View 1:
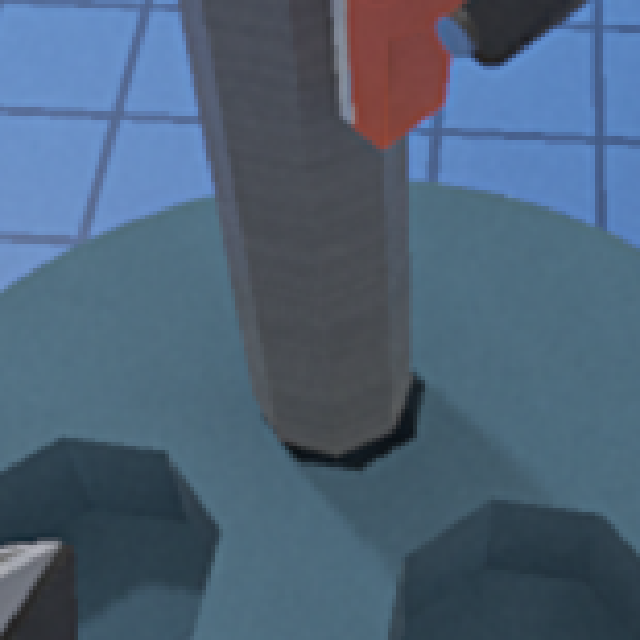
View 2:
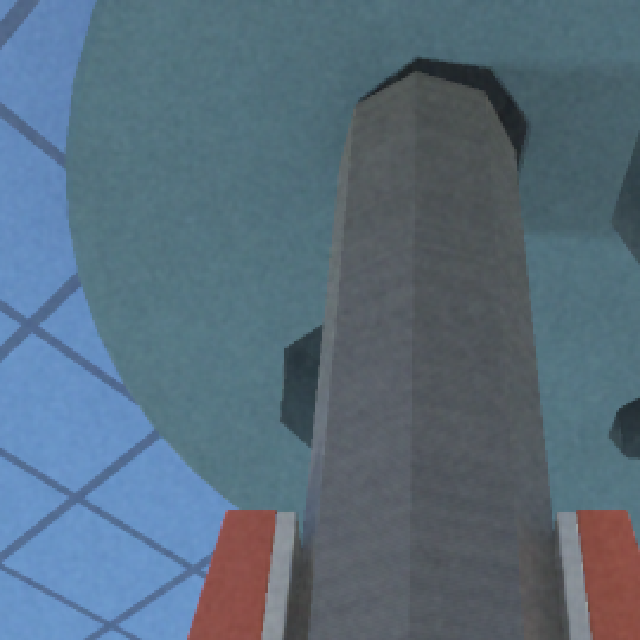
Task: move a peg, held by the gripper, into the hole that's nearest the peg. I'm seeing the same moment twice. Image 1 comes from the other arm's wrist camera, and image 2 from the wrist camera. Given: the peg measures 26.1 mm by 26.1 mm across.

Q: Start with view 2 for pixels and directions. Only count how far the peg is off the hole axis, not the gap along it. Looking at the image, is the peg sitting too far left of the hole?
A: Yes
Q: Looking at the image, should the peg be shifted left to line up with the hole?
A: No
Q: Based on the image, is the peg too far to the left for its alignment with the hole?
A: Yes
